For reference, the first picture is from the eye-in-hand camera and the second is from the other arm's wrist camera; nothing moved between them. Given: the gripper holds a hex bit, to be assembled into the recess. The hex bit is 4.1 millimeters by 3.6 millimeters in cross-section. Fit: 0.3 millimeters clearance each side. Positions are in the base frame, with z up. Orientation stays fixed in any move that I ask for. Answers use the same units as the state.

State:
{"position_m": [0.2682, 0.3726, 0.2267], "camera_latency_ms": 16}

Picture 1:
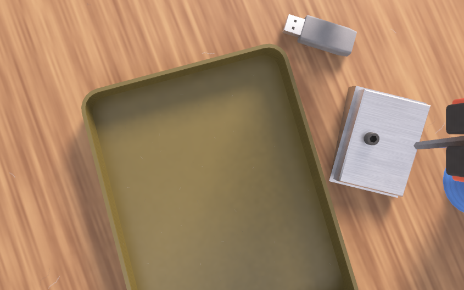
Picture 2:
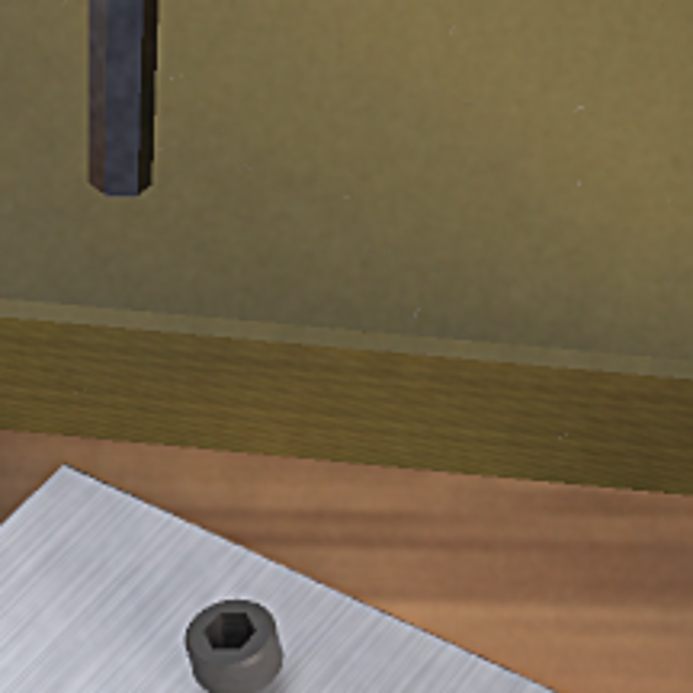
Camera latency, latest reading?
16 ms
